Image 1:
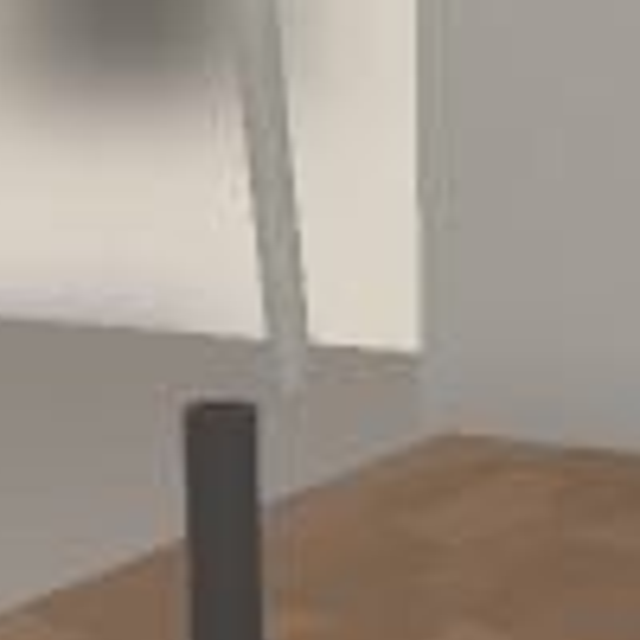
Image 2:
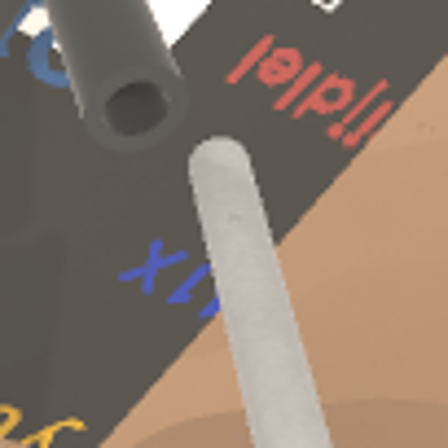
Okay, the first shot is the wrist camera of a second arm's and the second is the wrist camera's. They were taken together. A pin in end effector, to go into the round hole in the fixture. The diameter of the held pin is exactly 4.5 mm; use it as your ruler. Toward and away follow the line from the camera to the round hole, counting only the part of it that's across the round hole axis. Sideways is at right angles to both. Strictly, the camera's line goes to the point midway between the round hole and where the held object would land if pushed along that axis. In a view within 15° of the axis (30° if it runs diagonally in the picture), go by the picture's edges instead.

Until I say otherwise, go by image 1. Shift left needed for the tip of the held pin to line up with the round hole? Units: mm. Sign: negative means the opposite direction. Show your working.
Tip at (294, 399), round hole at (220, 406)
Gap along the axis ≈ 0.2 mm
Pushed straight in, it lands at (294, 401)
Its miss has a component of 74.6 px right
Scale that way ≈ 9.6 px/mm
Offset = 74.6 / 9.6 = 7.8 mm
Final answer: 7.8
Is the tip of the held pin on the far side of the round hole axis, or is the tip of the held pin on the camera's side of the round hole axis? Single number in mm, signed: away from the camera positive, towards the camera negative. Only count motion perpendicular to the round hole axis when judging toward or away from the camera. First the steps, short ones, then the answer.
Image 1: tip at (294, 399), round hole at (220, 406)
Image 2: tip at (214, 150), round hole at (135, 108)
Let g be the gap along the axis, d the offset away from image 1's camera, and s the offset to the right in image 1
s ≈ 7.8 mm
In image 1 it looks 0.5 mm out along the axis: 0.98 g + 0.2 d = 0.5
In image 2 it looks 4.4 mm across the axis (right is positive): 0.93 d + 0.37 s = 4.4
Solving: g = 0.2 mm, d = 1.6 mm
Final answer: 1.6
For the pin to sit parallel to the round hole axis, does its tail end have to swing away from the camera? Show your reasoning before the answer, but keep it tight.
If it were straight, the pin would be seen about 79° from end-on
It's seen about 75° from end-on
Its tail end leans 79 - 75 = 4° towards the camera, so its tip points away from the camera
Final answer: Yes
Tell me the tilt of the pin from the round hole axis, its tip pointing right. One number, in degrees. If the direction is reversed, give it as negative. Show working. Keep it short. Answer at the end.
Tip at (294, 399)
30 mm back along its center line: (264, 113)
If it were straight, that would be at (288, 110)
The difference has a component of 23.5 px left
At about 9.89 px/mm, that's 23.5 / 9.89 = 2.4 mm
Its tail end leans asin(2.4 / 30) = 5° that way, so its tip points right
Final answer: 5
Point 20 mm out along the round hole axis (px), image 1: (214, 214)
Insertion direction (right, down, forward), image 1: [0.03, 0.98, 0.19]
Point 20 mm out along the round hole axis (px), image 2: (196, 264)
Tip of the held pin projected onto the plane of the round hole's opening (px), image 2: (214, 149)
